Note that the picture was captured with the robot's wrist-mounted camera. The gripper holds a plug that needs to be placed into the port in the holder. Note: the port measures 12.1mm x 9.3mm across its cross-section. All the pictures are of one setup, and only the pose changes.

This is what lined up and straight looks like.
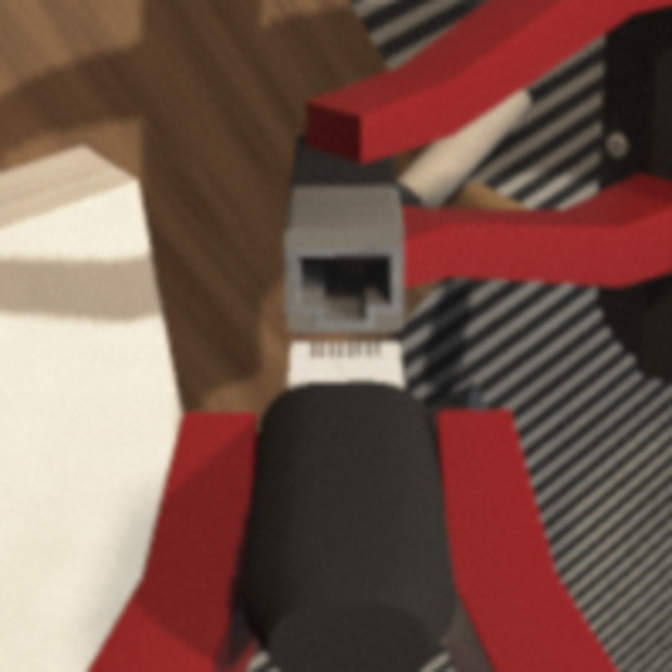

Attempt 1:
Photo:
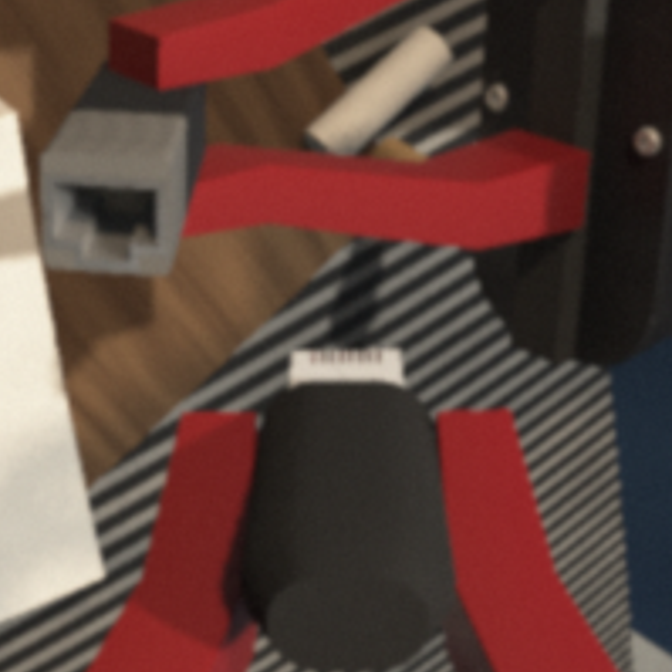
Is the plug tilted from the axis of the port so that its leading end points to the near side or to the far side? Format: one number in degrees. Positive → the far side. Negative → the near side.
+5
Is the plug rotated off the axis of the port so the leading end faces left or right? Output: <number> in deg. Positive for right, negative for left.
+1
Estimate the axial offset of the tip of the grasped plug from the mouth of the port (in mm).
10.3

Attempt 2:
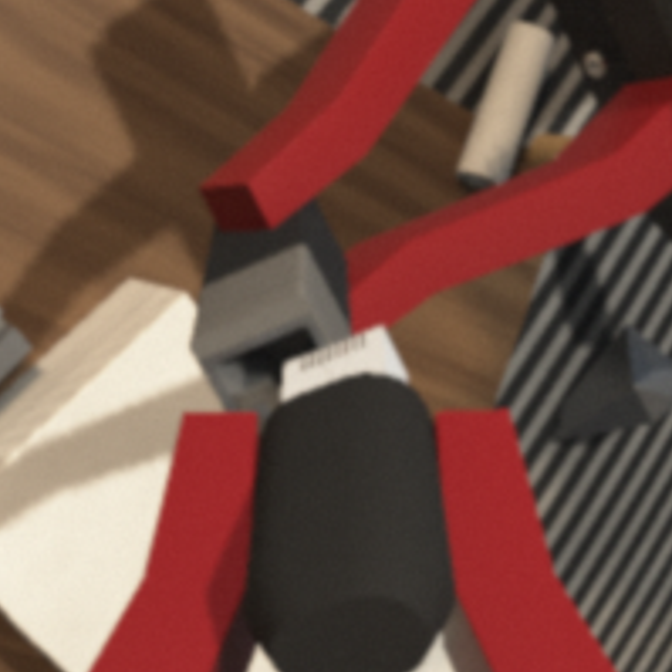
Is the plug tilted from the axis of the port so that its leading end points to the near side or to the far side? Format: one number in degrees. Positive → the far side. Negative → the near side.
-1
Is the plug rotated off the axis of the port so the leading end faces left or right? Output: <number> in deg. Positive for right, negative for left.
+1
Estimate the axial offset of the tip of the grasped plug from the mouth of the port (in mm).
6.8

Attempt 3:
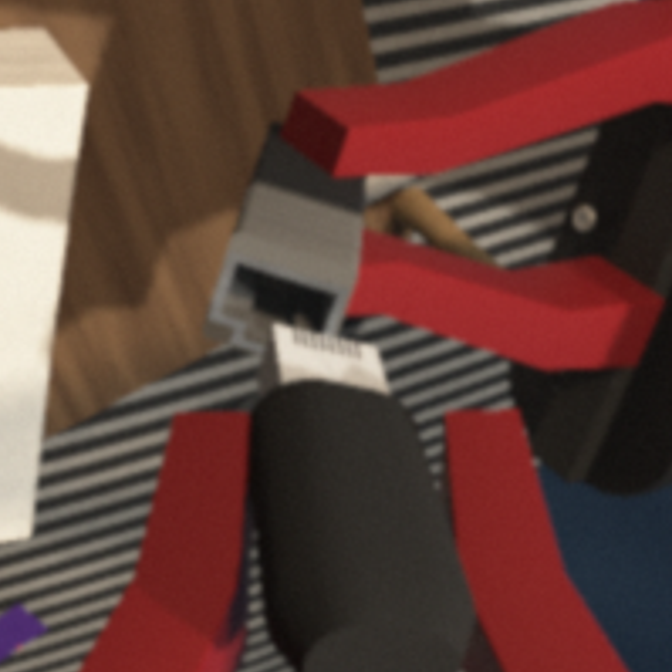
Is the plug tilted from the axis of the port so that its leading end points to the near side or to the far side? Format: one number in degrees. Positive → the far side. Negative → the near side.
-1
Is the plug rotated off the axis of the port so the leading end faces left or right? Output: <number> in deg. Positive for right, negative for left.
-10
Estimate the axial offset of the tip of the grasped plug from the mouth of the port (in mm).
9.3

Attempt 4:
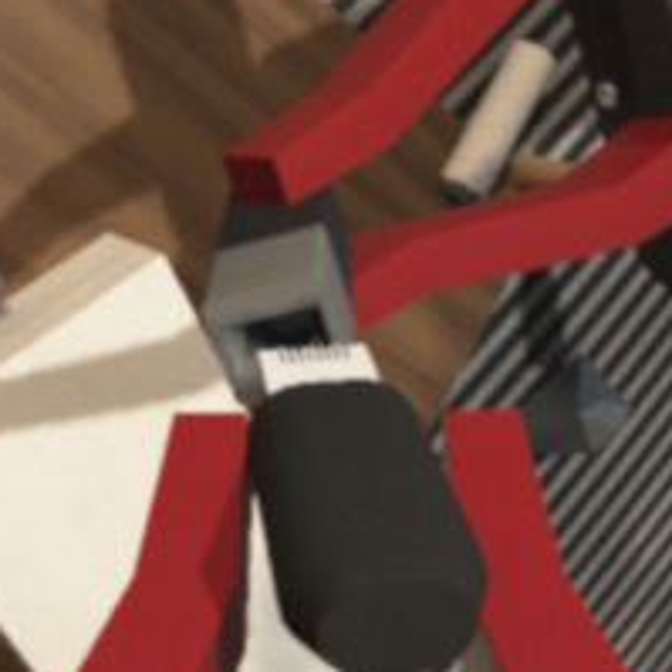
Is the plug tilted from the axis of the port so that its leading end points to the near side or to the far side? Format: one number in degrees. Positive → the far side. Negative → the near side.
+3
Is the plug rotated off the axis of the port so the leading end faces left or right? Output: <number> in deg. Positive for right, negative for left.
-8
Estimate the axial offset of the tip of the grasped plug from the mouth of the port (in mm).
11.5

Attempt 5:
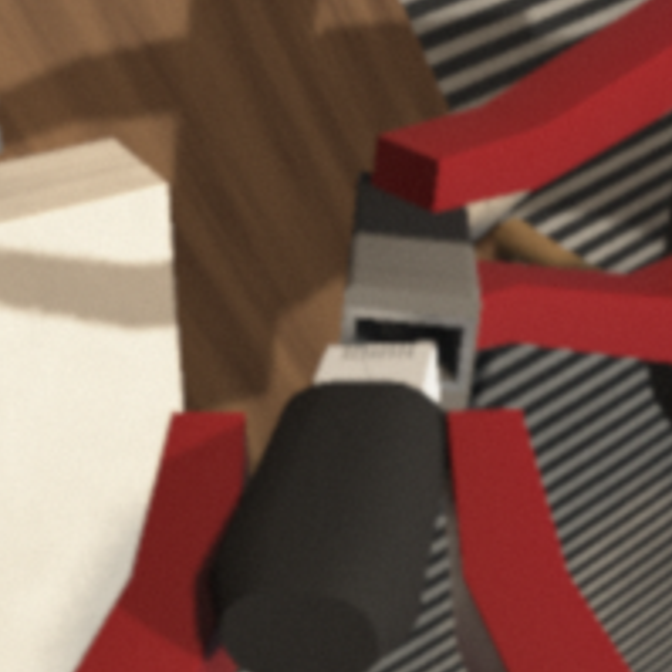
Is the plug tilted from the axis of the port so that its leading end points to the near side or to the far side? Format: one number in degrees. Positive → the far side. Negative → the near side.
+1
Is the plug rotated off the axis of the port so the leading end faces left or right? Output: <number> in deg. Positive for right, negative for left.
+7
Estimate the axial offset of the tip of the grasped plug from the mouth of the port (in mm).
2.9

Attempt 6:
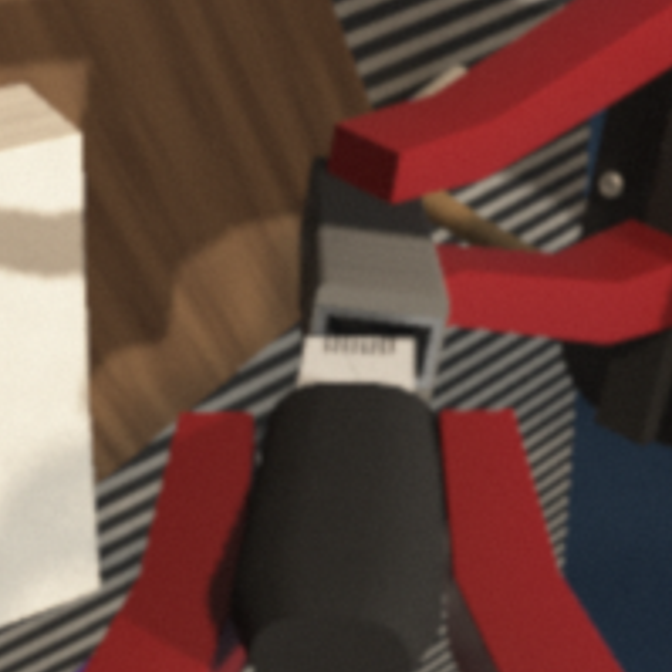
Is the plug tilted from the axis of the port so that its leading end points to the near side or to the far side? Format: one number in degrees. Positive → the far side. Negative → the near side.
+1
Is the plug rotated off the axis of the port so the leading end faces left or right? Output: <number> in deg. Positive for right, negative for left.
+6
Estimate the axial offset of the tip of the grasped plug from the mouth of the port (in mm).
5.8
